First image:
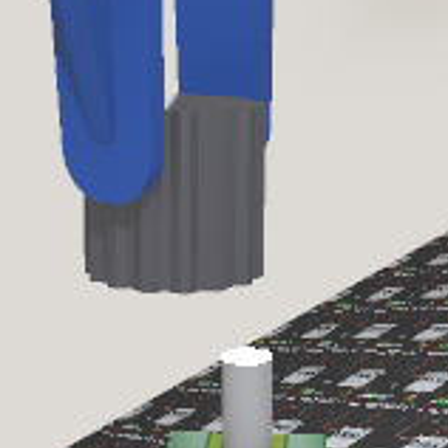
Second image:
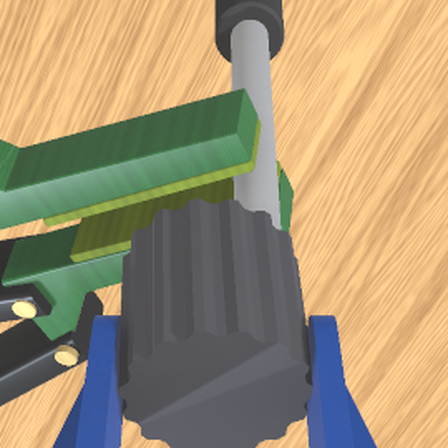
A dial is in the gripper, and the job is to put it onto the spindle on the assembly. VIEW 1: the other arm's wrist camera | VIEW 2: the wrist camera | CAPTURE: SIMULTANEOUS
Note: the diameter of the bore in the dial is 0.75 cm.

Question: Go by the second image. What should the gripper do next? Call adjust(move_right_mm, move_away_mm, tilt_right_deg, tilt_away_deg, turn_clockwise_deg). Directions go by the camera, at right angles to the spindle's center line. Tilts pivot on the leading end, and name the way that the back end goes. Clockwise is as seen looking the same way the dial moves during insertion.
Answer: adjust(7.0, 7.2, -2, 0, 0)
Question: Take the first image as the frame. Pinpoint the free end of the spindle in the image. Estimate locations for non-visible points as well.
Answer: (247, 356)
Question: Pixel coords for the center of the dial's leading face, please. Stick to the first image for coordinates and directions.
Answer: (174, 272)
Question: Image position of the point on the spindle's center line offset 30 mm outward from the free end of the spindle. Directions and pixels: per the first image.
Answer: (244, 147)
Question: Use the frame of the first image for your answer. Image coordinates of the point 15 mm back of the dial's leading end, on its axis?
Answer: (174, 162)
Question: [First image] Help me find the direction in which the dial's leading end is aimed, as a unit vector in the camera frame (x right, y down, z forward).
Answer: [-0.04, 0.96, 0.26]
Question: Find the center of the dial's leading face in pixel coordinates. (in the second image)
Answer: (210, 267)
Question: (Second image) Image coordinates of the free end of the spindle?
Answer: (258, 241)
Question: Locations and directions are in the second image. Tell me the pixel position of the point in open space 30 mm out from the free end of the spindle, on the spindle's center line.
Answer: (264, 393)
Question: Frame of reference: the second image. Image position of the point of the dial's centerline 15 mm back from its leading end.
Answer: (214, 348)
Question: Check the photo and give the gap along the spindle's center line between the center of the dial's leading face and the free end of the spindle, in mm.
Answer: 13.3
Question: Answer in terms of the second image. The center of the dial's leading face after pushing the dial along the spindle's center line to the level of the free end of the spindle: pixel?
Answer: (210, 205)
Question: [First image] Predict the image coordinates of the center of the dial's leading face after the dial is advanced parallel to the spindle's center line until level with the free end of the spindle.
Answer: (177, 363)
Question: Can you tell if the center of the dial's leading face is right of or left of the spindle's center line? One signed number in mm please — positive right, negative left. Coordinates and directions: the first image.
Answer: -9.7
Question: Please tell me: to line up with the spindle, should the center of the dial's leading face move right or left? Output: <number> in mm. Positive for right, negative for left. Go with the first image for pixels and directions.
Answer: 9.7
